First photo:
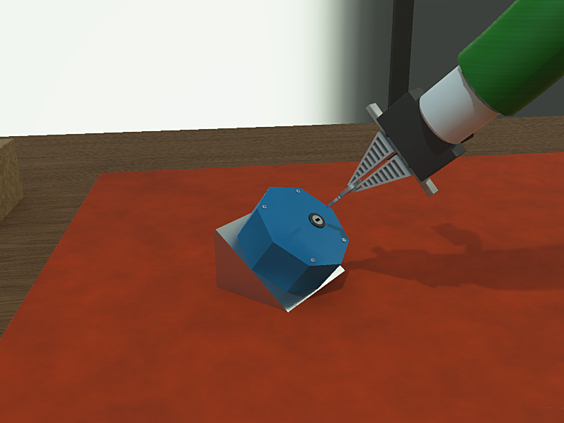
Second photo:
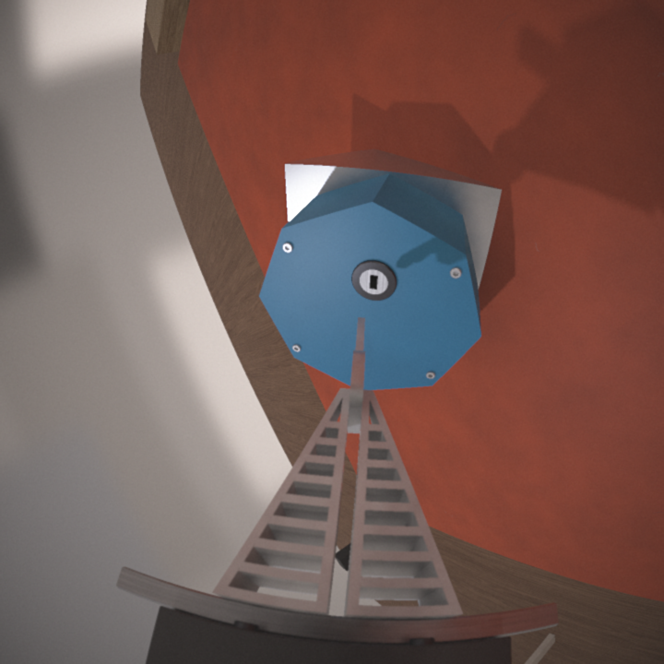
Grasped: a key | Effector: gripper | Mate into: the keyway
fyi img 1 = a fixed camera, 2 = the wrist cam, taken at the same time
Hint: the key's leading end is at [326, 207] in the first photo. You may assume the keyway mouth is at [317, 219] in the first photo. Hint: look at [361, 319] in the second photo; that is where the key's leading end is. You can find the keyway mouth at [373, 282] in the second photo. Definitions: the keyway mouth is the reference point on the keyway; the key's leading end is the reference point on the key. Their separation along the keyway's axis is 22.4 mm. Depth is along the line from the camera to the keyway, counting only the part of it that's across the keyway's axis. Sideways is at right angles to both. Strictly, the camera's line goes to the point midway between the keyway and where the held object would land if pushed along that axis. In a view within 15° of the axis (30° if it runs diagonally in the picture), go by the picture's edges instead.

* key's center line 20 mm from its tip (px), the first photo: [339, 197]
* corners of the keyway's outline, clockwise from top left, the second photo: [370, 274], [378, 275], [376, 289], [369, 288]
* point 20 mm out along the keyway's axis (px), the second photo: [363, 308]
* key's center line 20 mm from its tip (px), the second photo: [359, 355]
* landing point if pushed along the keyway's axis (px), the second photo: [372, 288]
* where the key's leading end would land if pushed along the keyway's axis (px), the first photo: [315, 220]
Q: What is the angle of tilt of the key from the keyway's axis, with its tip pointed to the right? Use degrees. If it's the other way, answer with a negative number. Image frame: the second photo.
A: -11
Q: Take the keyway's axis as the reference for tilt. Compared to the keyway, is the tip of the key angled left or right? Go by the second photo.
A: Left.
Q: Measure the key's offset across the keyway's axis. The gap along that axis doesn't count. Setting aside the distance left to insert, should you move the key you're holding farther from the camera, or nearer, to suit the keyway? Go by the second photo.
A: Nearer
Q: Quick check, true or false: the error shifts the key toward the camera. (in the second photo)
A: False
